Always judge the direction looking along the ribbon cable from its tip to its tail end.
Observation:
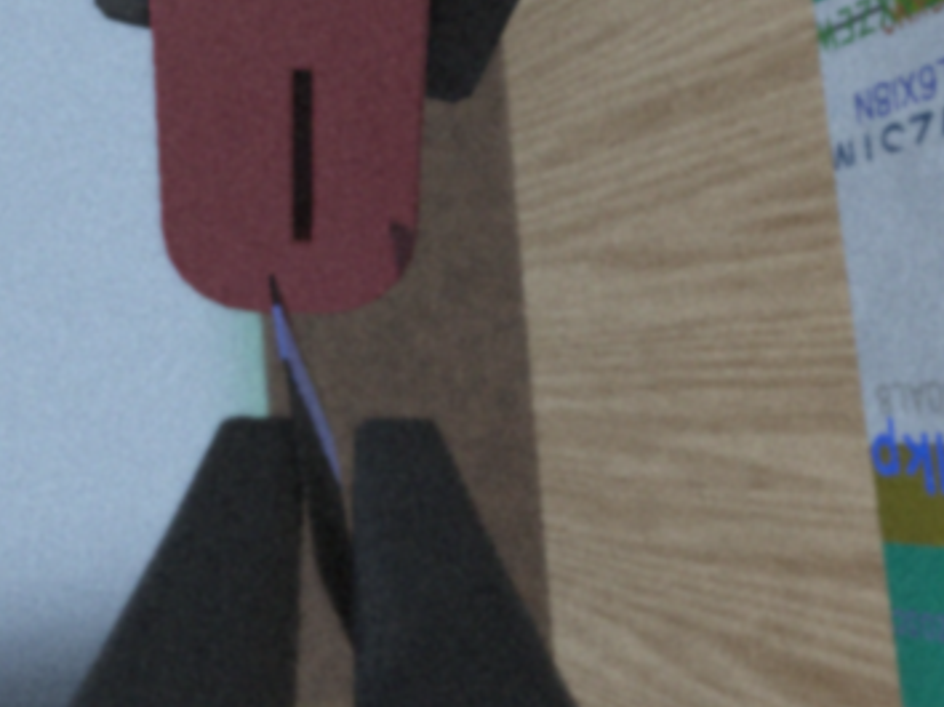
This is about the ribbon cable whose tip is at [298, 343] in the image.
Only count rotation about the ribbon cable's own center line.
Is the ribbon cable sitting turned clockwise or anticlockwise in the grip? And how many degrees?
Clockwise, 17°

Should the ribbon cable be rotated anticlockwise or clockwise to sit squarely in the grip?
Anticlockwise
